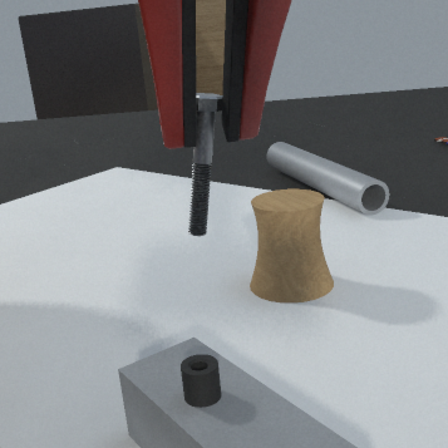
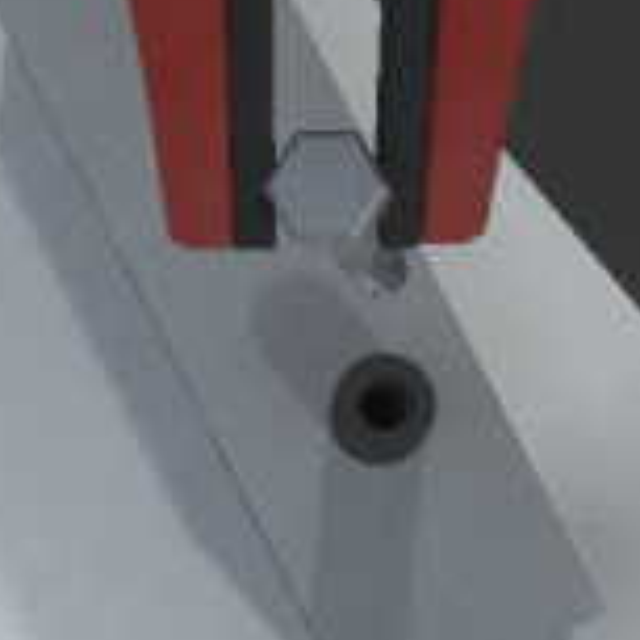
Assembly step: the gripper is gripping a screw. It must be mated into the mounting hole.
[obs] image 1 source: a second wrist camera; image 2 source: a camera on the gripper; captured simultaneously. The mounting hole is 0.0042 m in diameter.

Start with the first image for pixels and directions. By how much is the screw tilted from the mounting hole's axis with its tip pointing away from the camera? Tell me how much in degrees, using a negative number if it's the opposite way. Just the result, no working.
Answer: -1
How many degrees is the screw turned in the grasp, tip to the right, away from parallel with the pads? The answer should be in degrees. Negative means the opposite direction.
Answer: -10
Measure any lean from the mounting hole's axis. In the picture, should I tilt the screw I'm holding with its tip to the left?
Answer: No
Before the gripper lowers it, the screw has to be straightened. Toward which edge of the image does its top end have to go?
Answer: Left
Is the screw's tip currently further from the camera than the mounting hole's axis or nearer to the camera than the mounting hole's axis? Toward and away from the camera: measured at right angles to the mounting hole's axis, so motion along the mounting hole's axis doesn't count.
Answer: Nearer
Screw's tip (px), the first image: [197, 233]
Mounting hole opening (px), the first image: [199, 364]
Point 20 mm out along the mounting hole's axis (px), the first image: [190, 288]
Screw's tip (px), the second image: [380, 271]
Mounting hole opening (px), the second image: [384, 404]
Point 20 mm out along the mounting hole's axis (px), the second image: [399, 375]
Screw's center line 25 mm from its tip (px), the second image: [333, 198]
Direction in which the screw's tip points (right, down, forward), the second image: [0.16, 0.03, 0.99]
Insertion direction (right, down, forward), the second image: [0.00, 0.04, 1.00]
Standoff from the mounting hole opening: 35 mm
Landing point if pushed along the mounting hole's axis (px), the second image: [357, 343]
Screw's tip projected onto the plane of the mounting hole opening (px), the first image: [212, 375]
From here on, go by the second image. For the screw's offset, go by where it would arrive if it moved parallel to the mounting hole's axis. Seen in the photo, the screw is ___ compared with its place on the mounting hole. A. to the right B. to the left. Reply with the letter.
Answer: B
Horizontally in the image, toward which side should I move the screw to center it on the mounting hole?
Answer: The right.
